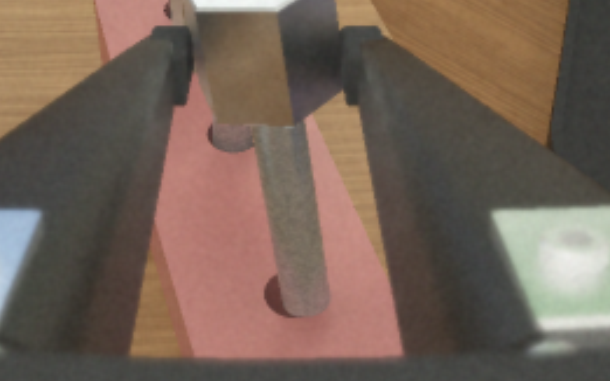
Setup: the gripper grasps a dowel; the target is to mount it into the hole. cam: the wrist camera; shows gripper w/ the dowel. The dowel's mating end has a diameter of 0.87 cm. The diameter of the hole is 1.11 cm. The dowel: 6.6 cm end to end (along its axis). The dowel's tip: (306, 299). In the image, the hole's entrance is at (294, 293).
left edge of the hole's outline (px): (264, 292)
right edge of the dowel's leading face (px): (331, 298)
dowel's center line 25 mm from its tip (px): (289, 193)
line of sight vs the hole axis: 36°
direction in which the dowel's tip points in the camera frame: [0.14, 0.87, 0.47]
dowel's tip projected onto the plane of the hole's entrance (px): (306, 306)
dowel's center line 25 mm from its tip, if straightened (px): (311, 210)
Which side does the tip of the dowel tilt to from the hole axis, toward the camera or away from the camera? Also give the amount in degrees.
10° toward
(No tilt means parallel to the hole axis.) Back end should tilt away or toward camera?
toward
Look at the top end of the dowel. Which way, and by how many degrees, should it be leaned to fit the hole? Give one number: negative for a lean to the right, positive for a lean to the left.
-9°
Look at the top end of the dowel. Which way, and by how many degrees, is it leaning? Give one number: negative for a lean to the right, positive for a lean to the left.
+9°
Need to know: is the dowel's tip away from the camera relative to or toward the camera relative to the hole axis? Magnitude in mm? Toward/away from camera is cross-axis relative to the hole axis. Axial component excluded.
2.9 mm toward
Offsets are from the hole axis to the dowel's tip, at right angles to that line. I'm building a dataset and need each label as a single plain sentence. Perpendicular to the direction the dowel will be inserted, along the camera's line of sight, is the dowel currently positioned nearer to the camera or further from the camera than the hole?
It is positioned nearer to the camera.
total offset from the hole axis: 3.7 mm
